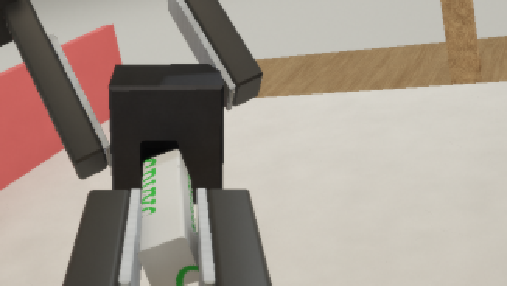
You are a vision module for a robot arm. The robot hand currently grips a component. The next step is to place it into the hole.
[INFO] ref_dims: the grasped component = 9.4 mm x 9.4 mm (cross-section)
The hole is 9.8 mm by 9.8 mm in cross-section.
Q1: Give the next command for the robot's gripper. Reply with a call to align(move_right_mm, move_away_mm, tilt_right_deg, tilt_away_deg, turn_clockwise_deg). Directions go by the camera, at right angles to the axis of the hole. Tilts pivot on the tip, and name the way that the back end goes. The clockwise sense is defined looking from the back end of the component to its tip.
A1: align(-2.1, -0.1, -1, 1, 20)

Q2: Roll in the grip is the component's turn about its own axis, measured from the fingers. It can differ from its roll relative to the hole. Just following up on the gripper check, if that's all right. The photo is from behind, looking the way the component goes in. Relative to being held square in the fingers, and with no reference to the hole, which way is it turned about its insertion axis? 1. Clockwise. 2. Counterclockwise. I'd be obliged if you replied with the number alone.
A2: 2

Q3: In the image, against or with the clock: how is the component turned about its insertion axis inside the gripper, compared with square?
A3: against the clock

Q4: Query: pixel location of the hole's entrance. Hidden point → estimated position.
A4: (159, 159)

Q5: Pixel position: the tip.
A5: (167, 172)

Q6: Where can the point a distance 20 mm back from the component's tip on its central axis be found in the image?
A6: (168, 204)

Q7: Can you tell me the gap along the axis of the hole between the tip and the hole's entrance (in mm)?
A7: 9

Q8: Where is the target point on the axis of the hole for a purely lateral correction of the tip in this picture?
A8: (158, 171)

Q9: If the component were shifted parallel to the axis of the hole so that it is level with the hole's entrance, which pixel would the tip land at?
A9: (167, 159)
